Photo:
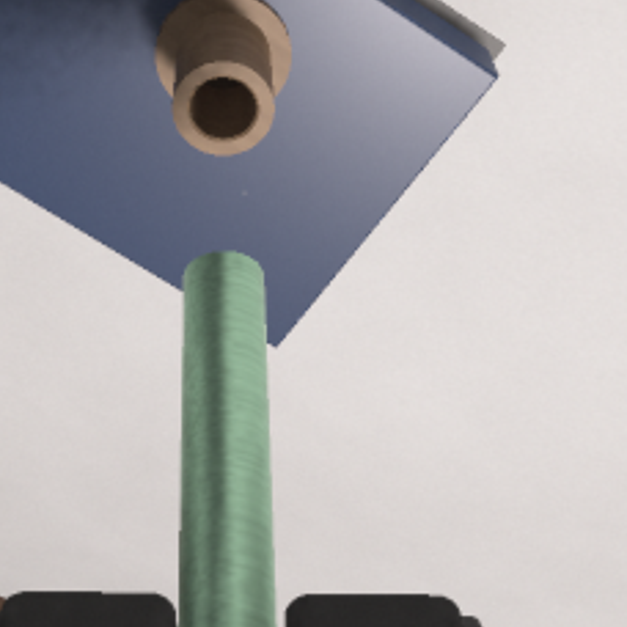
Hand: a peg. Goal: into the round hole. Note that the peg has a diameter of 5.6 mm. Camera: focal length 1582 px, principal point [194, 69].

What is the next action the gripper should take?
Tilt the peg's tail end 19° to the near side, pivoting on its tip. Shift the peg 1.7 mm to the far side. Then slide it straight in.
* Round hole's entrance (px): [223, 109]
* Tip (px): [223, 278]
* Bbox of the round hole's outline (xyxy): [190, 78, 256, 139]
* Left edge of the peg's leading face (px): [183, 278]
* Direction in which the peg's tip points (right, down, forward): [0.01, -0.65, 0.76]
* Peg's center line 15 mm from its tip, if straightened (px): [223, 403]
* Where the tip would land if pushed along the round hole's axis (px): [223, 91]
